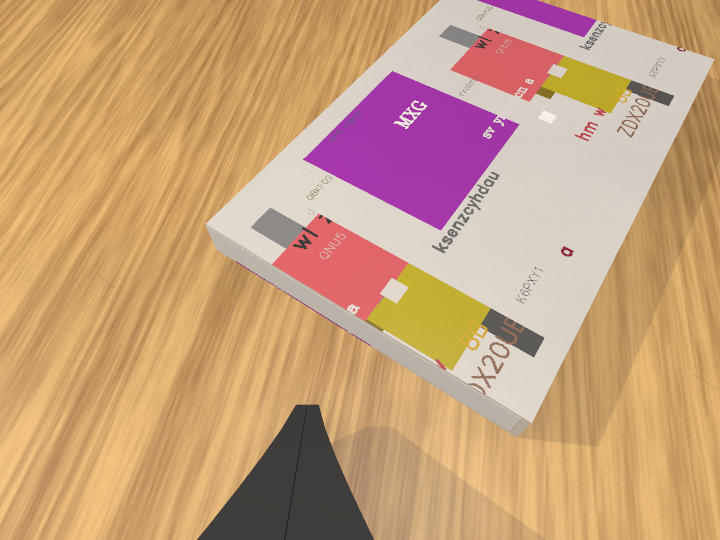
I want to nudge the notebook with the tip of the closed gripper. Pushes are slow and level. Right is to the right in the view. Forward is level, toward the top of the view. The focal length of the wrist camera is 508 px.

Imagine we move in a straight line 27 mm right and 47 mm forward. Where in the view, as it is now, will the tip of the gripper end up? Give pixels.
(421, 241)

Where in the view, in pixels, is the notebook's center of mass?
(484, 147)

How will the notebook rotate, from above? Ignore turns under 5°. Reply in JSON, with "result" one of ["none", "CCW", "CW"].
{"result": "none"}

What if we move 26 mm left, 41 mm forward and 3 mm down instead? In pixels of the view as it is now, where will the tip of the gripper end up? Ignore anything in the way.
(221, 270)

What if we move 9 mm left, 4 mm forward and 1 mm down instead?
(271, 403)

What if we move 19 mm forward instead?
(313, 341)
